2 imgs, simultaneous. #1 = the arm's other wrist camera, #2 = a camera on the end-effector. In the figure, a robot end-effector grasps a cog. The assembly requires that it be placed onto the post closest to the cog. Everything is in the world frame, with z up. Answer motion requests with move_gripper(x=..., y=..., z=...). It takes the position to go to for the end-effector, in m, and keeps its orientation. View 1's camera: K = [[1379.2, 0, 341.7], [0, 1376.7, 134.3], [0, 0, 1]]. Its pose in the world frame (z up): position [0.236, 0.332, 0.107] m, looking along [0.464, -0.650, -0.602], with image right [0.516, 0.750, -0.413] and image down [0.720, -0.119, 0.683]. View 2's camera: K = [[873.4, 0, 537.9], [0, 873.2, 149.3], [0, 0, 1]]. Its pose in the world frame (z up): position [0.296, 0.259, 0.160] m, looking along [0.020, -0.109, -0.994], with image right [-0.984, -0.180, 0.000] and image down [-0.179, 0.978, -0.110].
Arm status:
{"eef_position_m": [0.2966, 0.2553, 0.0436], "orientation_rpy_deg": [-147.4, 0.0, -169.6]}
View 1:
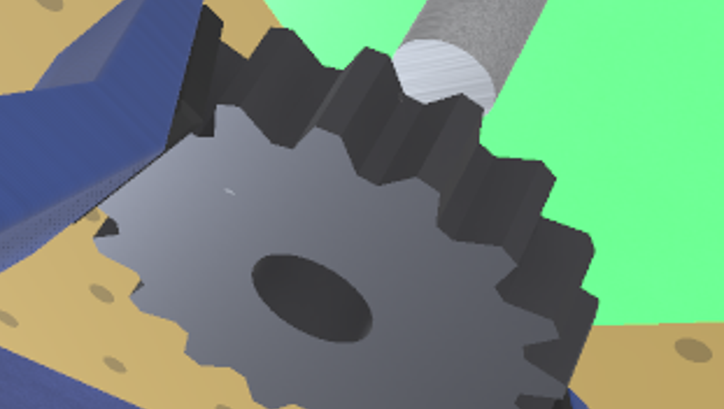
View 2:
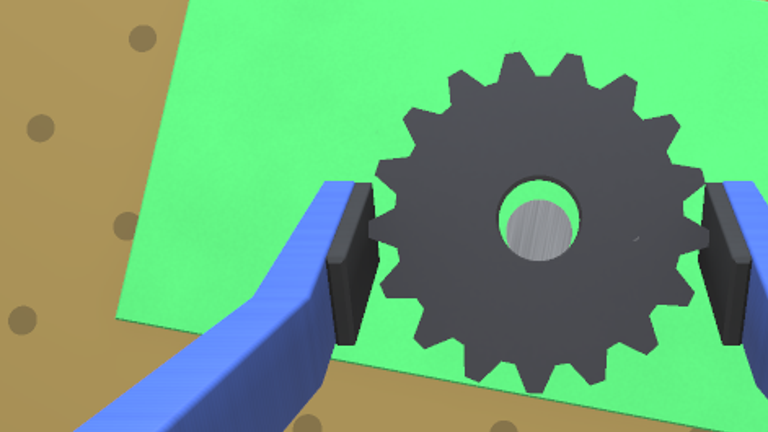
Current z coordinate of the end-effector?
0.0436 m
